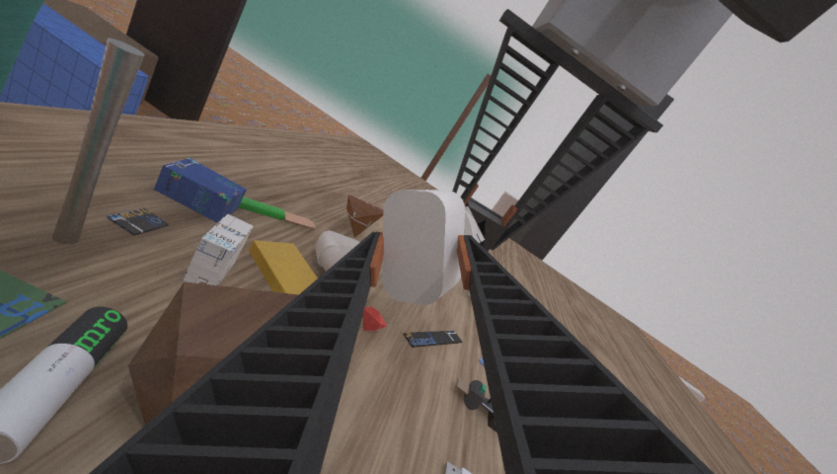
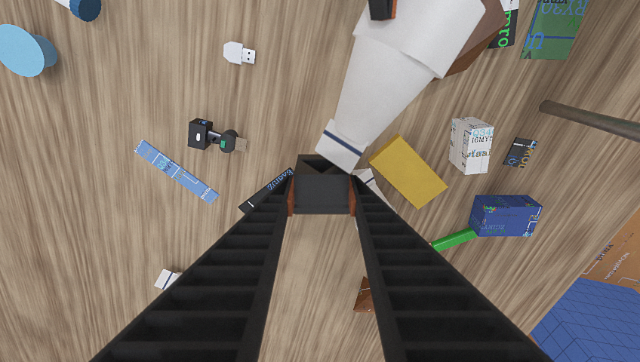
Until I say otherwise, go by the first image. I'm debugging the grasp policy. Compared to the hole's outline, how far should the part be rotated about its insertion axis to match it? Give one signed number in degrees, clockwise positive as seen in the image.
33°
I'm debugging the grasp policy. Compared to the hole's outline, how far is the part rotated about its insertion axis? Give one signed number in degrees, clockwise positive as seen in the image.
-33°
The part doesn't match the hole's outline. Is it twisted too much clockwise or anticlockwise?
anticlockwise
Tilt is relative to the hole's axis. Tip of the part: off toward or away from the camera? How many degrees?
Away, 21°
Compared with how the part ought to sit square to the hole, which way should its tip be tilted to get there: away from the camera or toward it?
Toward it
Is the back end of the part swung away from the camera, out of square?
No
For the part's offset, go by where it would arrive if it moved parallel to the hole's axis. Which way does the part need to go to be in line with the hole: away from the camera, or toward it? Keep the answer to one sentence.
It needs to go away from the camera.
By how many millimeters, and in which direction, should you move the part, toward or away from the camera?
9.4 mm away from the camera
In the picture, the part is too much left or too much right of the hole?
Too much left
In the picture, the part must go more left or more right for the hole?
More right
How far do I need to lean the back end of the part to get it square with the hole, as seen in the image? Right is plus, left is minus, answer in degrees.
16°
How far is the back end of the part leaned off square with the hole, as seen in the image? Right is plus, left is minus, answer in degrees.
-16°
